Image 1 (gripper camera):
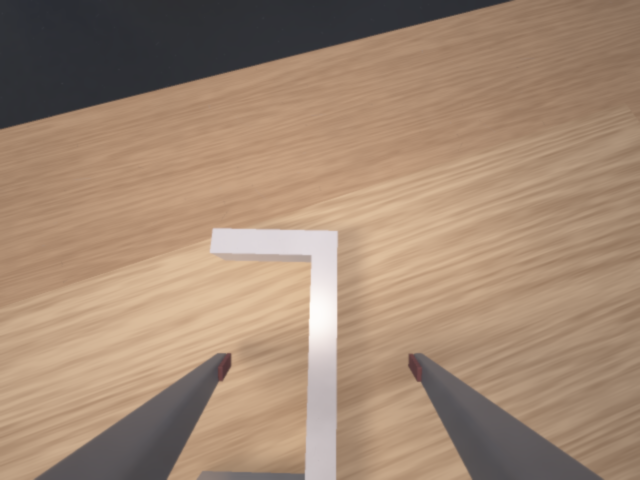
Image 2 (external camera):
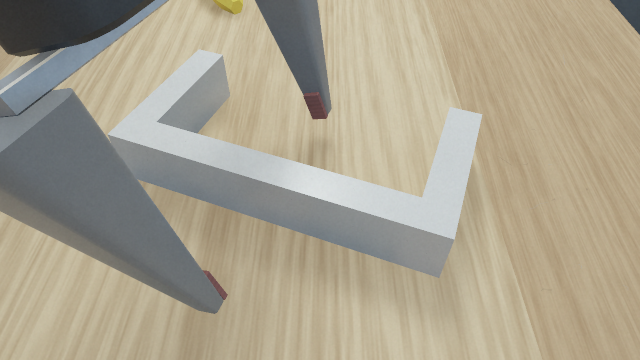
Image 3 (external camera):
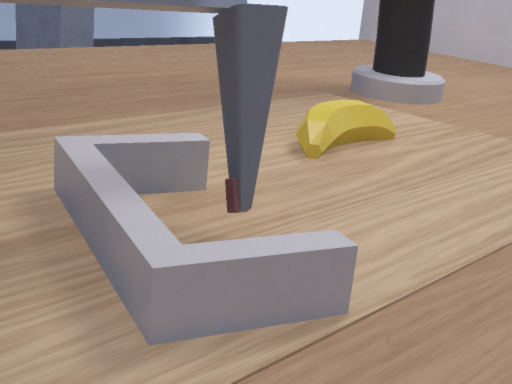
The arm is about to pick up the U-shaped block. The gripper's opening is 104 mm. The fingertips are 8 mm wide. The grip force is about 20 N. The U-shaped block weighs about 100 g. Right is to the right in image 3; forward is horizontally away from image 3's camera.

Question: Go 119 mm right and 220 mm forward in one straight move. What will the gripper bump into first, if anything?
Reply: The U-shaped block
